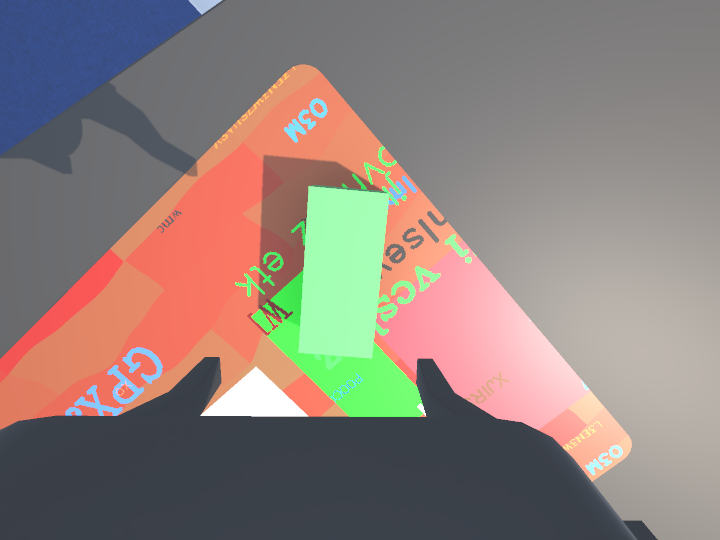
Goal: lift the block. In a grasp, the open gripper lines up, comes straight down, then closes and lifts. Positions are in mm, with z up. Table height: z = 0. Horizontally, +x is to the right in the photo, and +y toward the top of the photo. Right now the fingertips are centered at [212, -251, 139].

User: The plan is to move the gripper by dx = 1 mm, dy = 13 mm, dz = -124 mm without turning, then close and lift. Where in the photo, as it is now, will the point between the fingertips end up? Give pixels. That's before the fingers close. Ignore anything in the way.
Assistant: [336, 256]

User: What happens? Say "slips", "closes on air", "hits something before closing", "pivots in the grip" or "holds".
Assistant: holds

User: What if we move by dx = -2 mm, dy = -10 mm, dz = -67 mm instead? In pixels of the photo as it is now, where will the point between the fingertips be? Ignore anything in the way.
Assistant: [326, 325]

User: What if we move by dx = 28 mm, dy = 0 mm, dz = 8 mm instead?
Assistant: [411, 383]
